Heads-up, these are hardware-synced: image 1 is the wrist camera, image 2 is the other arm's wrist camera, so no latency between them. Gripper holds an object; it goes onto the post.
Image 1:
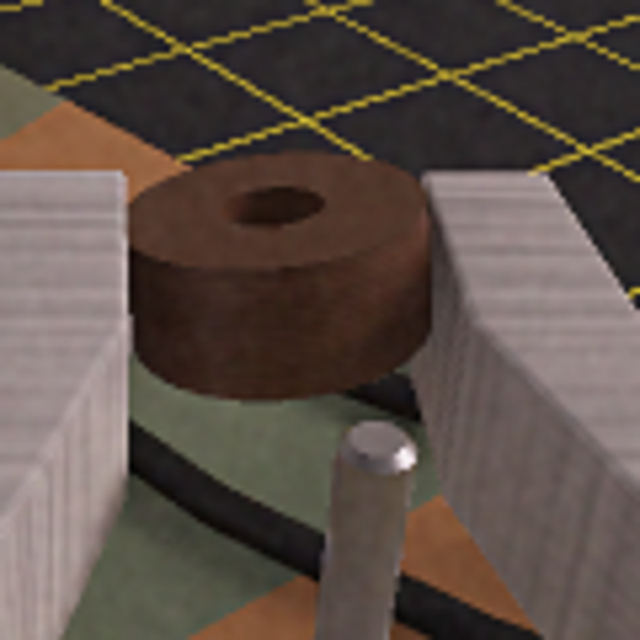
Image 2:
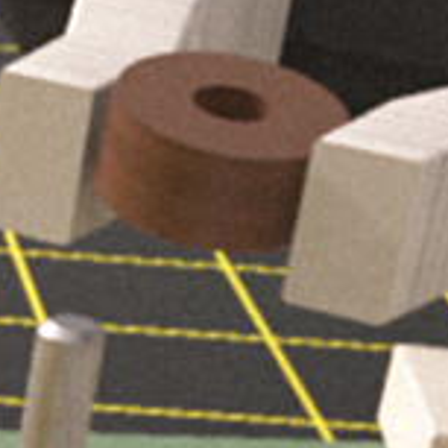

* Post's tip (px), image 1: (378, 438)
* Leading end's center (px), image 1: (283, 332)
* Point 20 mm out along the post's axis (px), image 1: (406, 204)
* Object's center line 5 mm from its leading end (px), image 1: (277, 264)
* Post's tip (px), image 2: (73, 322)
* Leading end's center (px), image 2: (205, 197)
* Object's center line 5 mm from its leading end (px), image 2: (219, 146)
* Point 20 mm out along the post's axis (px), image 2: (110, 106)
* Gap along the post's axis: 12.7 mm
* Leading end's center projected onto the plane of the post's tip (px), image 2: (179, 332)
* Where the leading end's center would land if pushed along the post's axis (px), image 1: (271, 479)

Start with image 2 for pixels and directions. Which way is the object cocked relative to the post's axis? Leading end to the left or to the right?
Left

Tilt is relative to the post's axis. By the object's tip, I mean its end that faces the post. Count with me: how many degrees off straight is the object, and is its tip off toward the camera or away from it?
11 degrees, away from the camera.

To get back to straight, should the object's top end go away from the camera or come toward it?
Away
